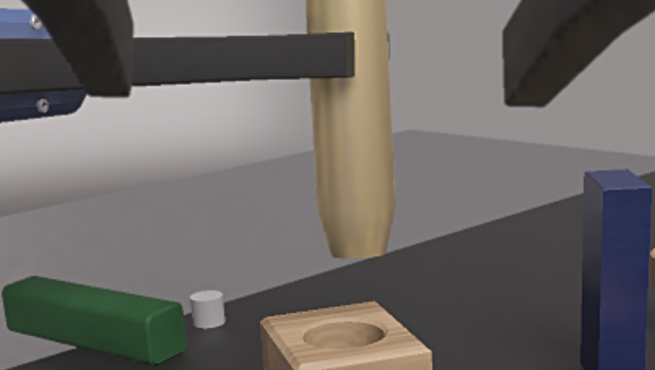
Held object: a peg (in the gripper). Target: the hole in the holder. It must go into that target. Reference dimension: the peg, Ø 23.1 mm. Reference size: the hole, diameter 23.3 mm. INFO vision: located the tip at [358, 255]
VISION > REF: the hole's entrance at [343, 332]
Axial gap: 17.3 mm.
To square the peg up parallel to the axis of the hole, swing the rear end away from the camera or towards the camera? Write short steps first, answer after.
If it were straight, the peg would be seen about 74° from end-on
It's seen about 83° from end-on
Its rear end leans 83 - 74 = 9° away from the camera, so its tip points towards the camera
So: Towards
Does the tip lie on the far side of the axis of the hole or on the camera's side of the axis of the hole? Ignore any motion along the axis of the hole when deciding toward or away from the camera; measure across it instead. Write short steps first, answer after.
Tip at [358, 255], hole at [343, 332]
Gap along the axis ≈ 17.3 mm
Pushed straight in, it lands at [361, 310]
Its miss has a component of 21.1 px away from the camera
Scale that way ≈ 1.17 px/mm
Offset = 21.1 / 1.17 = 18.0 mm
So: Far side
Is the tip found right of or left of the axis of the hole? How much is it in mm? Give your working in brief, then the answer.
Tip at [358, 255], hole at [343, 332]
Gap along the axis ≈ 17.3 mm
Pushed straight in, it lands at [361, 310]
Its miss has a component of 19.2 px right
Scale that way ≈ 3.43 px/mm
Offset = 19.2 / 3.43 = 5.6 mm
So: Right, 5.6 mm
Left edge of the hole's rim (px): [302, 334]
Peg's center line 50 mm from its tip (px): [349, 84]
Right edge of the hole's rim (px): [384, 330]
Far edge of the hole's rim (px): [342, 318]
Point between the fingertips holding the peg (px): [369, 53]
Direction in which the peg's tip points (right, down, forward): [0.06, 0.99, 0.13]
